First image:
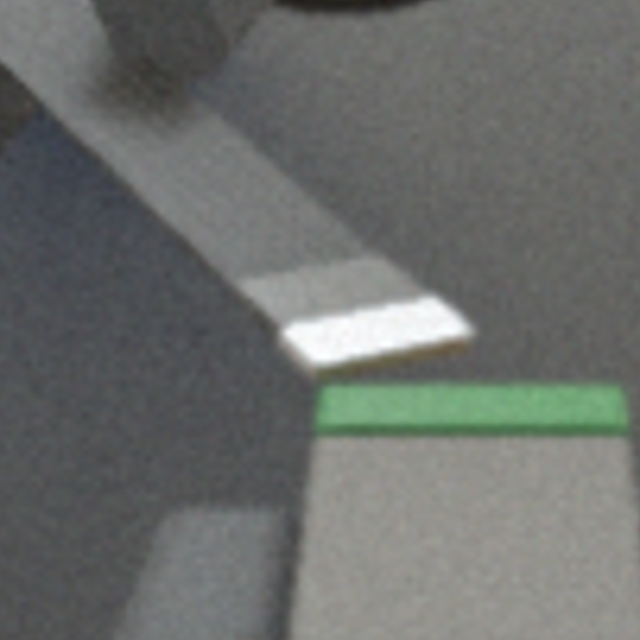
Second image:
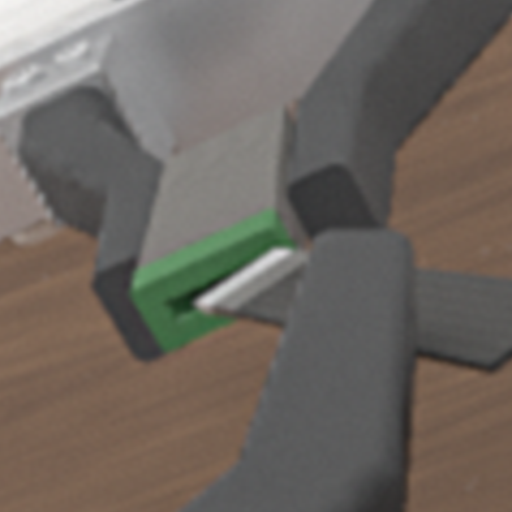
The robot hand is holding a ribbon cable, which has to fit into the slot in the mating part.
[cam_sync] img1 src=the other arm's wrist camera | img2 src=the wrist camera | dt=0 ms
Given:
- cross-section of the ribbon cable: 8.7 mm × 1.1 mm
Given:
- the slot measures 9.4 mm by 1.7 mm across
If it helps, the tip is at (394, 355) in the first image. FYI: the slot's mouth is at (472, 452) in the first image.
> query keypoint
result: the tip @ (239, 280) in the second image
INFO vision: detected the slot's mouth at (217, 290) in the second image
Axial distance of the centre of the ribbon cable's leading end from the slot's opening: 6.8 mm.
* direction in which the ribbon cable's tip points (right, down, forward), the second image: [-0.45, -0.08, 0.89]
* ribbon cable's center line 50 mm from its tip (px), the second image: (494, 322)
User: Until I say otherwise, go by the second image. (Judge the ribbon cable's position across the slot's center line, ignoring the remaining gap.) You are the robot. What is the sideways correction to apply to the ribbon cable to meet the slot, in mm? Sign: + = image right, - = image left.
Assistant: -1.8 mm
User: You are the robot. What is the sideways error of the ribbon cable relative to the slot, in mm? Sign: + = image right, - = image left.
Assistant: +1.8 mm
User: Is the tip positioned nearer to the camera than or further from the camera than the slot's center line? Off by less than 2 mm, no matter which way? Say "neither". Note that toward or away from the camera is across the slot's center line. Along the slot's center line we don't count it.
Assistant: nearer
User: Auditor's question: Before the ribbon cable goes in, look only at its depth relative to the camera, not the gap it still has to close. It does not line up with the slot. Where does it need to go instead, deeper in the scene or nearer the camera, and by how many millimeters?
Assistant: Deeper in the scene, 4.2 mm
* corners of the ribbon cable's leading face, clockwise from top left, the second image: (196, 302), (276, 248), (282, 258), (202, 312)
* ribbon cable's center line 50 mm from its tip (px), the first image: (37, 29)
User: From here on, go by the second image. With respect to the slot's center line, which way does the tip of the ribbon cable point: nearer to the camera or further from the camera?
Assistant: further
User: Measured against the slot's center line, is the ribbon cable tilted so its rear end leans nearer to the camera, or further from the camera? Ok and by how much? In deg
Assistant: nearer, 23 deg
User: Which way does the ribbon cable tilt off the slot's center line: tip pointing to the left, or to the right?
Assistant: left
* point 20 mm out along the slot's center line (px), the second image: (202, 385)
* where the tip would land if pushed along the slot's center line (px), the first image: (391, 407)
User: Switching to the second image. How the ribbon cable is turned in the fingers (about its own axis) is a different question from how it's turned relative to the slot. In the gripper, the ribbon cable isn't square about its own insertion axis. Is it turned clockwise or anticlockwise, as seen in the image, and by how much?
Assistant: anticlockwise, 31°
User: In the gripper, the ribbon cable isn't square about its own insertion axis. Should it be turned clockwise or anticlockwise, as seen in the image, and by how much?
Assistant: clockwise, 31°
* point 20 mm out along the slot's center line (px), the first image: (472, 307)
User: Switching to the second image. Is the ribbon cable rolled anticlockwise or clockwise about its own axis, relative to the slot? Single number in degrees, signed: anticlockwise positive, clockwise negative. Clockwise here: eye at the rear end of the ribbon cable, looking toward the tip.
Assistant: 1
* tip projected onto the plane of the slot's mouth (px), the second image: (243, 251)
